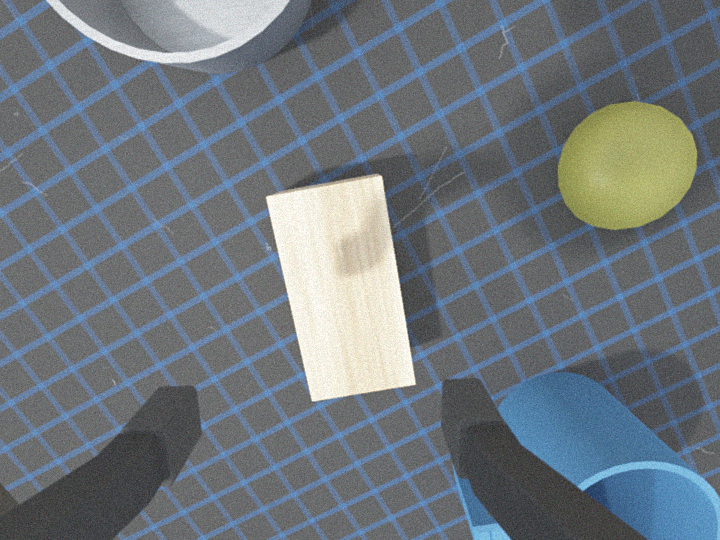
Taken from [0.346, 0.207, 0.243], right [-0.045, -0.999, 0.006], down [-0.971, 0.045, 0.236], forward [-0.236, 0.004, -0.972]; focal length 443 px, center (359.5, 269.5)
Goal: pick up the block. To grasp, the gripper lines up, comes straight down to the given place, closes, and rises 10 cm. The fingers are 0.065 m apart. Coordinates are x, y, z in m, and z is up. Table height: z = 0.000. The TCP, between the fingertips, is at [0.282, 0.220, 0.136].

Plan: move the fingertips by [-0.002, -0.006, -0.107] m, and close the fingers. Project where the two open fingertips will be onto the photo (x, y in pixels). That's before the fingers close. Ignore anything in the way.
[286, 298] and [414, 295]

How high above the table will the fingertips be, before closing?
0.028 m

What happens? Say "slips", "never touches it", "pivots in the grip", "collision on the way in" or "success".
success

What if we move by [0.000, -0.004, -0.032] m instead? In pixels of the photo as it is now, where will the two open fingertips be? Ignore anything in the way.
[244, 358] and [435, 353]

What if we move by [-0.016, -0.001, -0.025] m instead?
[234, 412] and [430, 407]

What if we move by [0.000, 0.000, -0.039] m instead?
[237, 350] and [420, 346]

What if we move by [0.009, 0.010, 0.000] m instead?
[156, 381] and [401, 375]

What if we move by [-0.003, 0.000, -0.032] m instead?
[233, 366] and [423, 361]

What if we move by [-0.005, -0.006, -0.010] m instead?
[233, 406] and [453, 400]

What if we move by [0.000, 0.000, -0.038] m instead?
[237, 352] and [421, 347]

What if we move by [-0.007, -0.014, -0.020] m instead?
[268, 393] and [473, 387]
